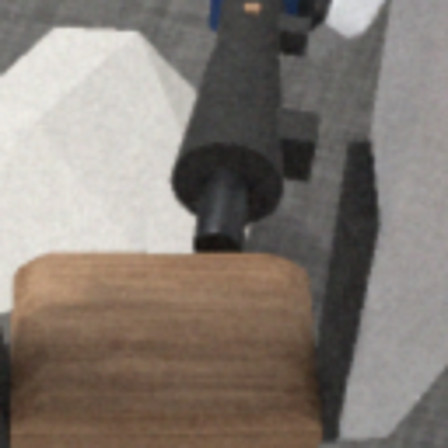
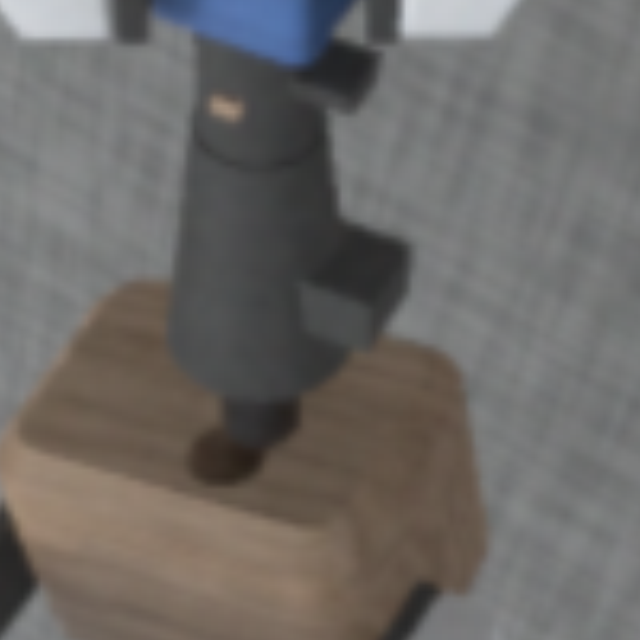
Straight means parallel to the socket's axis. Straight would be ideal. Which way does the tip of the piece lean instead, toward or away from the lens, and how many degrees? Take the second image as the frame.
Away from the lens, 3.7°

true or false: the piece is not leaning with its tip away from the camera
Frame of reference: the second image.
false

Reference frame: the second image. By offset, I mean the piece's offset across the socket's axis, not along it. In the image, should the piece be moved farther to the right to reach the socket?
No

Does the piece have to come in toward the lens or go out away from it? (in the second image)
out

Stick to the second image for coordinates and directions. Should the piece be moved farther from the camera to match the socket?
Yes

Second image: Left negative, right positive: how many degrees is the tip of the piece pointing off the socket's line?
-9.1°

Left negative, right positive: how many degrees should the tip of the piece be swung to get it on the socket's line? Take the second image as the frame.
9.1°

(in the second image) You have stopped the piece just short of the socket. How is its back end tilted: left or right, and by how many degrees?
Right, 9.1°
